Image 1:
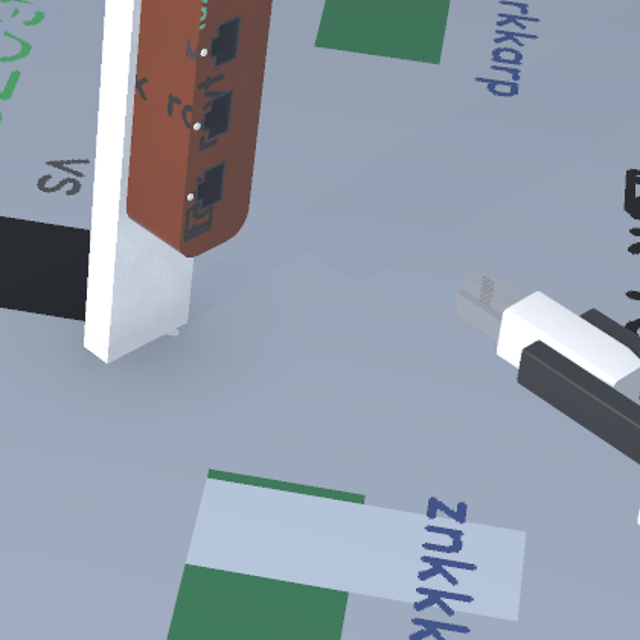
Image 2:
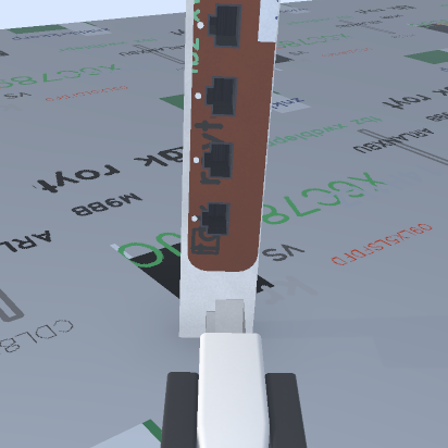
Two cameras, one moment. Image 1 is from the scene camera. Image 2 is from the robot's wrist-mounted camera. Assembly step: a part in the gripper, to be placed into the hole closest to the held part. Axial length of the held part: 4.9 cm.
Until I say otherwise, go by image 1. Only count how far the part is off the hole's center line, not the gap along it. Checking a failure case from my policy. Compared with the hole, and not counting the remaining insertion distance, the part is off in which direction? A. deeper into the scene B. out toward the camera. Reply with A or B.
A
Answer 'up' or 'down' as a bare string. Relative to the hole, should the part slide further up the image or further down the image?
up
